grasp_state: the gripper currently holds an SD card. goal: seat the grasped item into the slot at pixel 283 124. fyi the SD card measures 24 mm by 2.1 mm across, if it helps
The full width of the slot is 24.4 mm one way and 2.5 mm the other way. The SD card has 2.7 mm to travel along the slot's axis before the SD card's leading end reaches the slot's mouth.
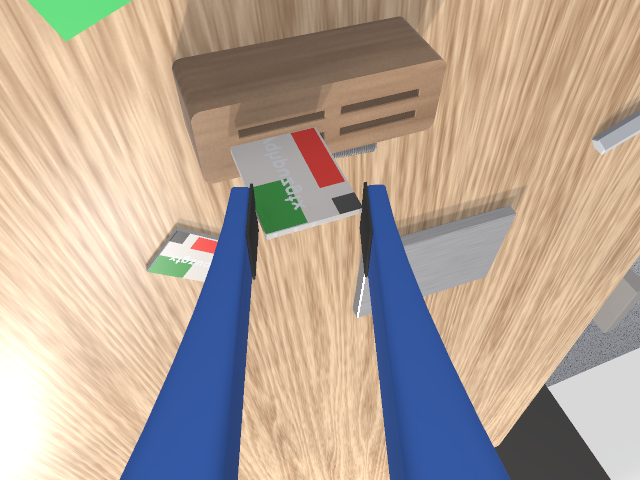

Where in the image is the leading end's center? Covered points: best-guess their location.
(273, 139)
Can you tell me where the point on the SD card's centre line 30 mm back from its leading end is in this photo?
(312, 217)
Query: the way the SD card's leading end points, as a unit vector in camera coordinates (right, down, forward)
[-0.36, -0.73, 0.59]
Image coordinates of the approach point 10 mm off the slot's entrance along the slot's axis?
(295, 147)
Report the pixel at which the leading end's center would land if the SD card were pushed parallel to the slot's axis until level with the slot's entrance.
(270, 133)
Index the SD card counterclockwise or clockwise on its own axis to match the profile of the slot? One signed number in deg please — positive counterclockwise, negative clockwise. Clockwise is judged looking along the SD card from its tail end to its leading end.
0.0
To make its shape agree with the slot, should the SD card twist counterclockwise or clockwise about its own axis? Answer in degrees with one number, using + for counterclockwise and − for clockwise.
0.0
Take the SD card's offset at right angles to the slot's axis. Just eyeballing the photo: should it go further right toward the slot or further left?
It should go further right.
